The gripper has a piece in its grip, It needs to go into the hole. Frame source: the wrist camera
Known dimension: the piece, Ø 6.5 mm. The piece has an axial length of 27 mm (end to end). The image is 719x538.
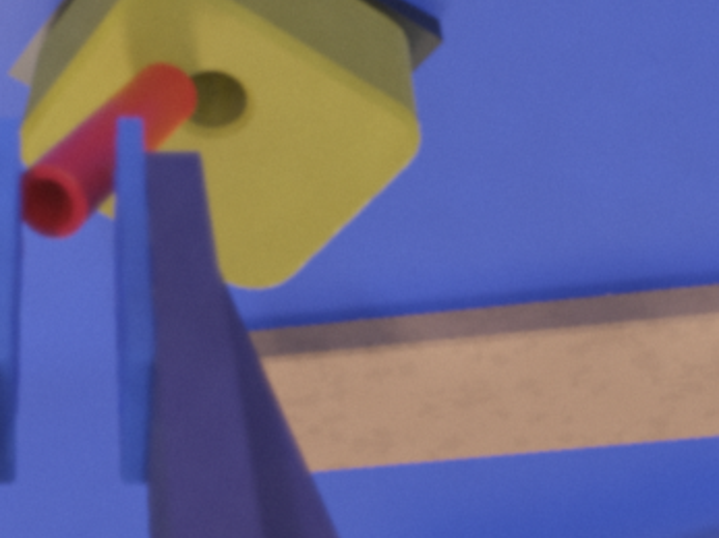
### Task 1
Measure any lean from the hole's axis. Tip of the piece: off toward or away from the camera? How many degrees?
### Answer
Away, 13°
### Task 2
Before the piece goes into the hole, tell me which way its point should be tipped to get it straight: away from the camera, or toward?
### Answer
Toward
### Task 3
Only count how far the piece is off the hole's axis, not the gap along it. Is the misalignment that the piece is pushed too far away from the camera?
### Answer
No
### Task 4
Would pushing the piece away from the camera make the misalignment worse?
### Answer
No
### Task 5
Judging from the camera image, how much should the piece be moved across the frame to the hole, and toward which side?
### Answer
5 mm toward the right
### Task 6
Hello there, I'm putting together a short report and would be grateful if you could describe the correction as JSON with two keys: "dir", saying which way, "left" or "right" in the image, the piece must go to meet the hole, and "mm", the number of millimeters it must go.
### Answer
{"dir": "right", "mm": 5}
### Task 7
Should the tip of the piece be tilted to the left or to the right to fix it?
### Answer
The tip should be tilted to the left.
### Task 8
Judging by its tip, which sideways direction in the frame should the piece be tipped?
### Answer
Left
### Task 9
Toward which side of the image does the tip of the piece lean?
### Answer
Right
